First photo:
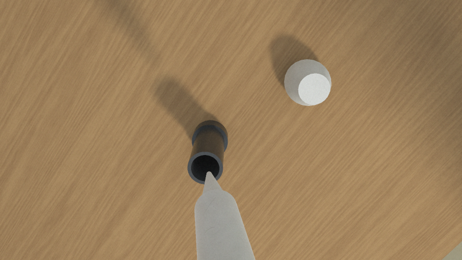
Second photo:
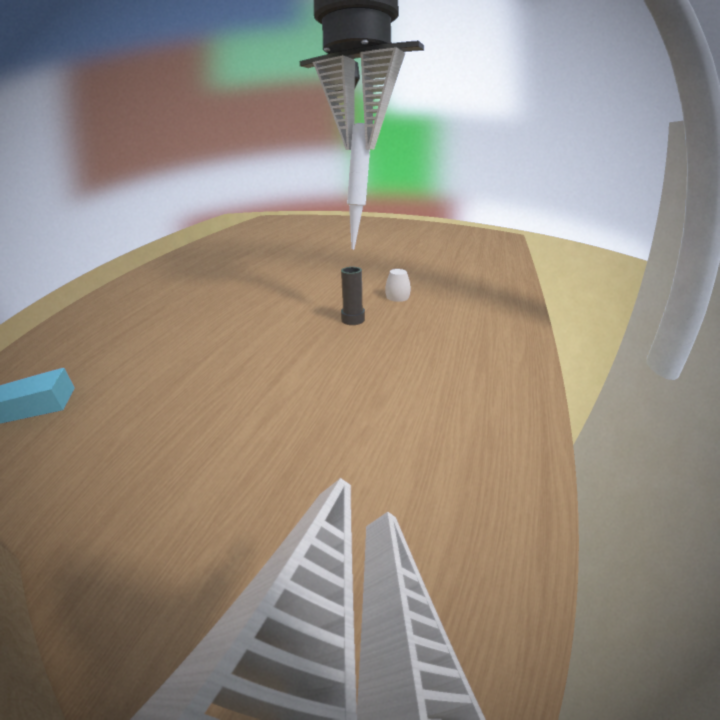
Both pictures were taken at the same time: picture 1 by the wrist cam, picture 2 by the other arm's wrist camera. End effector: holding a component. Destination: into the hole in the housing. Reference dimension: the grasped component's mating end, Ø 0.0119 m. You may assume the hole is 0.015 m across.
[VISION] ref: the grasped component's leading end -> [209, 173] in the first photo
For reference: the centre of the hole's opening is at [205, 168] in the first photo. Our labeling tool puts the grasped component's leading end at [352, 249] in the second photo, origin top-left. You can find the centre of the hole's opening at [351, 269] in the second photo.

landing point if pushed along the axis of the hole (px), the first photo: [211, 159]
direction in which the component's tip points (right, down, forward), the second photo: [-0.07, 0.89, 0.45]
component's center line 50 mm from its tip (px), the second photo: [357, 192]
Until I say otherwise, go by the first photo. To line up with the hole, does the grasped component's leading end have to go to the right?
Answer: no
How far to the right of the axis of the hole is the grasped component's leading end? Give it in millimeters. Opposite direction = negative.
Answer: 2.3
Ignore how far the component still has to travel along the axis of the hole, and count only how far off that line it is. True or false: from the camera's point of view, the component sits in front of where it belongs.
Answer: True
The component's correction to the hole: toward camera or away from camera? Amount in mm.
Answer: Away from camera, 5.6 mm.
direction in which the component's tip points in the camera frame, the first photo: [-0.12, -0.21, 0.97]
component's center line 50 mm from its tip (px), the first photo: [218, 221]
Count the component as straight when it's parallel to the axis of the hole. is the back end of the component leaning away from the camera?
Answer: no
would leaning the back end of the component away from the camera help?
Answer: yes
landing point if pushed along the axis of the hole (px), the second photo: [353, 267]
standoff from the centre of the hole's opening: 17.7 mm
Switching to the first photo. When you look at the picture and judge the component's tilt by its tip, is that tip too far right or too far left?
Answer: The tip is too far left.
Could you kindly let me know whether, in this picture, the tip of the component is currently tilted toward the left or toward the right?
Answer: The tip is tilted toward the left.
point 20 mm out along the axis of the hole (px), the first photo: [202, 185]
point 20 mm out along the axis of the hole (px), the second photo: [350, 248]
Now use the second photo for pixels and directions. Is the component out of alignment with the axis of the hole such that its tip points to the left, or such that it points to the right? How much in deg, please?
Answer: left, 6°
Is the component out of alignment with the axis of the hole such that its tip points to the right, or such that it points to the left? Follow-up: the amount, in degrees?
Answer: left, 6°
